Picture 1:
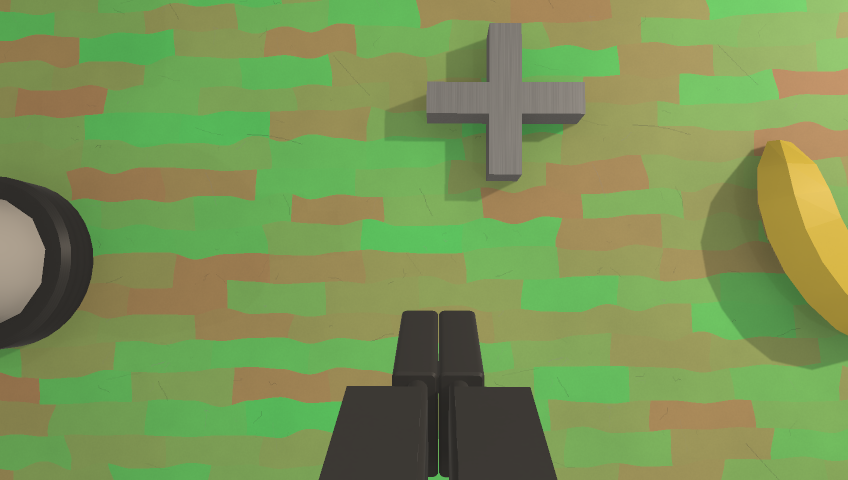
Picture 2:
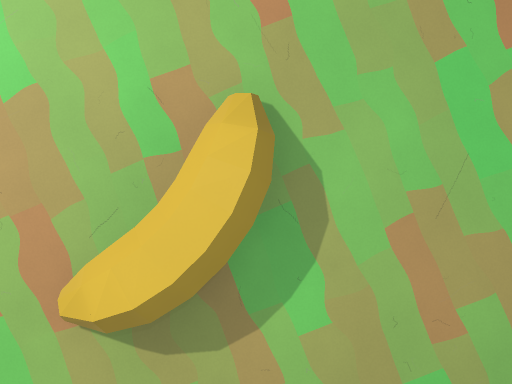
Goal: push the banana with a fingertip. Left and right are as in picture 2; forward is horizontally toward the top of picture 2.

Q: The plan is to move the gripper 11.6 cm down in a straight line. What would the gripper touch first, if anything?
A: Nothing
